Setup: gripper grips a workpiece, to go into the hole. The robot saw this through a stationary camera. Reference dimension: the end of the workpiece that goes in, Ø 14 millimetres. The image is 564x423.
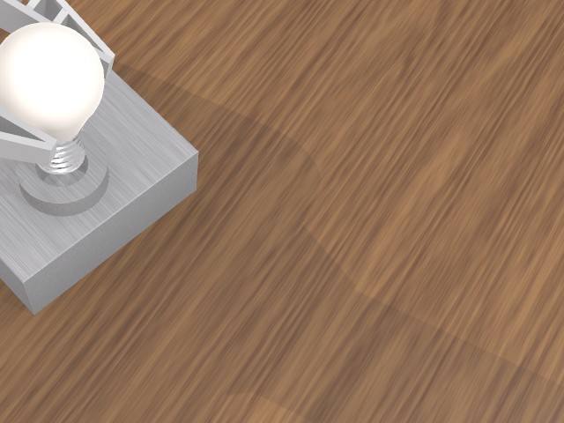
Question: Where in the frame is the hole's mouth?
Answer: [61, 164]
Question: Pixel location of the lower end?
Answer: [60, 156]
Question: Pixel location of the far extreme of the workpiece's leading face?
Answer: [56, 138]
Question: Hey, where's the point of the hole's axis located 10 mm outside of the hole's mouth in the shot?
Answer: [58, 145]
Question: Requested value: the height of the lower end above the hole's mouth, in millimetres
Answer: 2.9
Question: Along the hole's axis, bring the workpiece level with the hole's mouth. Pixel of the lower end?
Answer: [61, 162]
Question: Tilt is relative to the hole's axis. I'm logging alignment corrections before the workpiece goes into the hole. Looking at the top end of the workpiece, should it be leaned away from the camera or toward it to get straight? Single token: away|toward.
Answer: toward
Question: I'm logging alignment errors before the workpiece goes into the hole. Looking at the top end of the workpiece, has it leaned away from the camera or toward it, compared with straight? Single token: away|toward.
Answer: away
